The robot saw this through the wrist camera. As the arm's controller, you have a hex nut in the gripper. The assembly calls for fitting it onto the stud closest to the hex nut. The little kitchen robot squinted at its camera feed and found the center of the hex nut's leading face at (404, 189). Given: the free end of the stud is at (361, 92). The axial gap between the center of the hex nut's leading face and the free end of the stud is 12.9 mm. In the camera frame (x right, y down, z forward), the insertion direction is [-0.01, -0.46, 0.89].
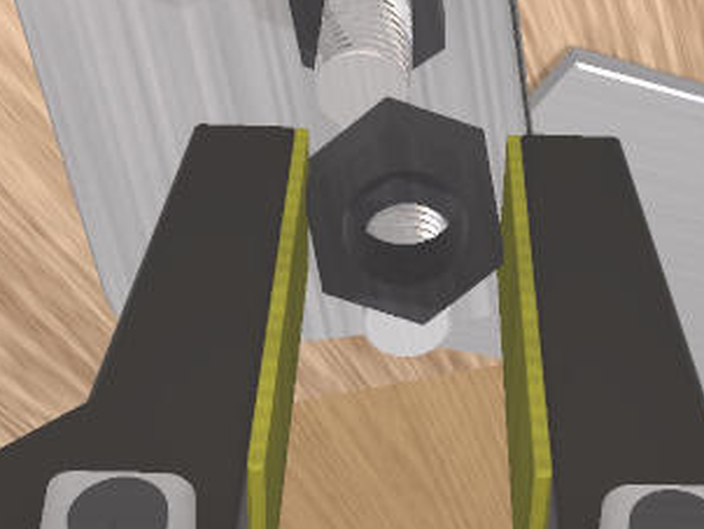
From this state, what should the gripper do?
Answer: Swing the hex nut's back end 12 deg further from the camera, pivoting on its leading end. Move the hex nut 3.7 mm to the left. Then push it straight on.
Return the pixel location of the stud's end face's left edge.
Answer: (313, 90)
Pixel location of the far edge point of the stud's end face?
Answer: (359, 132)
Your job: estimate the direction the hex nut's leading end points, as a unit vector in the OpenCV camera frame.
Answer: [-0.04, -0.25, 0.97]
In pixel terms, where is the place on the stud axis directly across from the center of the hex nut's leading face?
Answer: (353, 186)
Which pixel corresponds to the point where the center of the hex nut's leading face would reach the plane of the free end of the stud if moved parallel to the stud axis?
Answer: (406, 95)
